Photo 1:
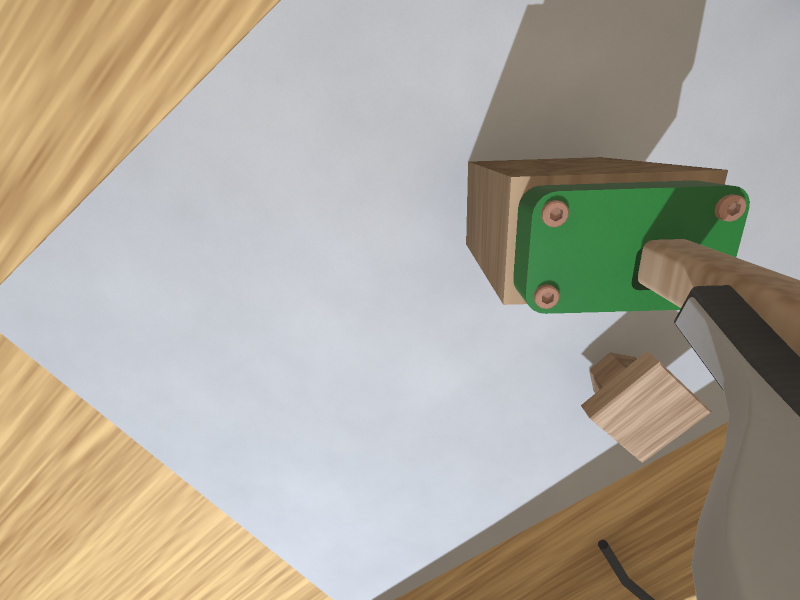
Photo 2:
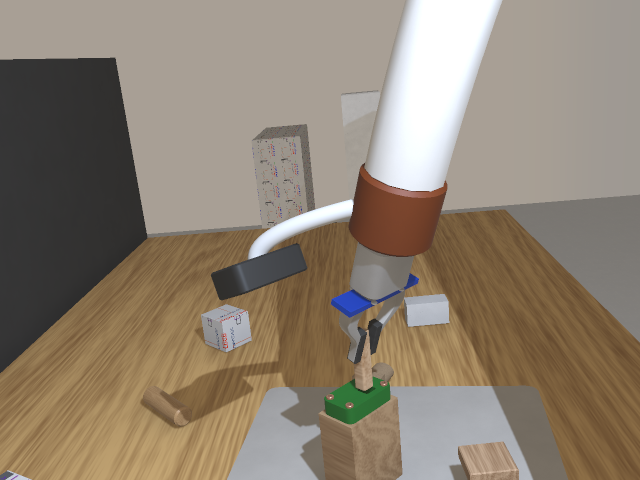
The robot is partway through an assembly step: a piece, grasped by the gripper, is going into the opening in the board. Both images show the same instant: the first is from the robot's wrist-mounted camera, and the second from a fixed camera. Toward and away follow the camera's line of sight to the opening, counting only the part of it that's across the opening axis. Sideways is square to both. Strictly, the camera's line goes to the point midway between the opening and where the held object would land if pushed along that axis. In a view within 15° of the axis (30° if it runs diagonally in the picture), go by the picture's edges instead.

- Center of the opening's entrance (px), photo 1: (657, 268)
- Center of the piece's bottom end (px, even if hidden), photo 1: (661, 261)
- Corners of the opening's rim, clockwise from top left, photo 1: (637, 246), (685, 244), (675, 289), (630, 290)
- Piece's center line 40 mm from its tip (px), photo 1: (793, 323)
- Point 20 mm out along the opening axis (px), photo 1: (707, 293)
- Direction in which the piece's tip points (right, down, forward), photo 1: [0.00, -0.36, 0.93]
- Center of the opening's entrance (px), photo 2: (366, 389)
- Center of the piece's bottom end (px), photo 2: (364, 386)
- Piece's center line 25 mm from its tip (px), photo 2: (362, 361)
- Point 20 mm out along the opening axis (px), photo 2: (364, 368)
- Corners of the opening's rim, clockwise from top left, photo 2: (356, 390), (365, 384), (376, 388), (367, 394)
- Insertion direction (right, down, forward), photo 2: [0.09, 0.95, 0.29]
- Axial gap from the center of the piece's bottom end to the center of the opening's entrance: 1.6 mm
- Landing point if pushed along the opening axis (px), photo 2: (364, 388)
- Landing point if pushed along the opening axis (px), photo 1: (658, 259)

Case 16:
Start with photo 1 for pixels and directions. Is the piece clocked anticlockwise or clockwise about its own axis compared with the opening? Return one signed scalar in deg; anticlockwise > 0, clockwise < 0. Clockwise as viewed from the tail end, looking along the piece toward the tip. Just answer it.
0

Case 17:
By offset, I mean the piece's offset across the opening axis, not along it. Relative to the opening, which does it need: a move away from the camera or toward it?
away

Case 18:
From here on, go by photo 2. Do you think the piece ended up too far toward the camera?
No

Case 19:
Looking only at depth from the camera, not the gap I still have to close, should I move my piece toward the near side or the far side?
Toward the near side.
